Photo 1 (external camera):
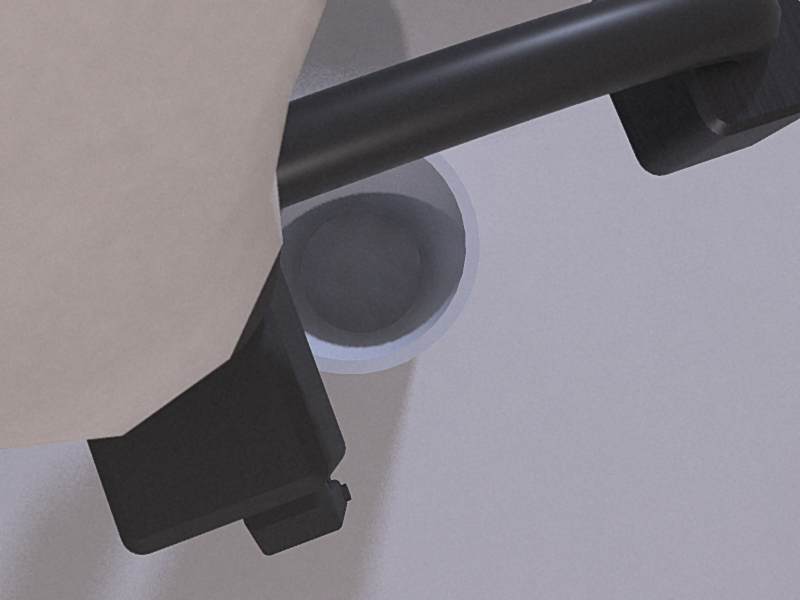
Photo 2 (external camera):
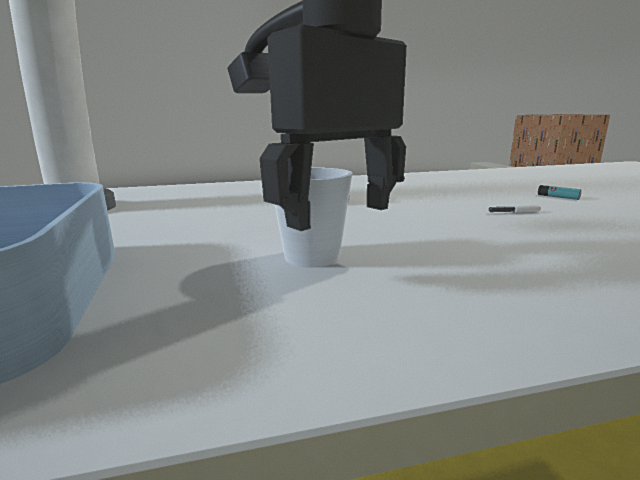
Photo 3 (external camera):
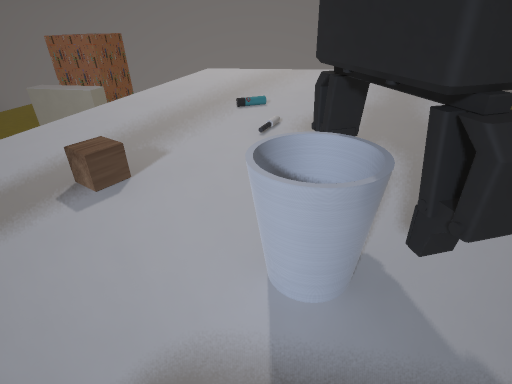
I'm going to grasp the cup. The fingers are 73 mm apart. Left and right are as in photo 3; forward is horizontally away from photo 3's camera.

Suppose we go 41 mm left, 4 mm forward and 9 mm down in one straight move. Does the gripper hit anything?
Yes.
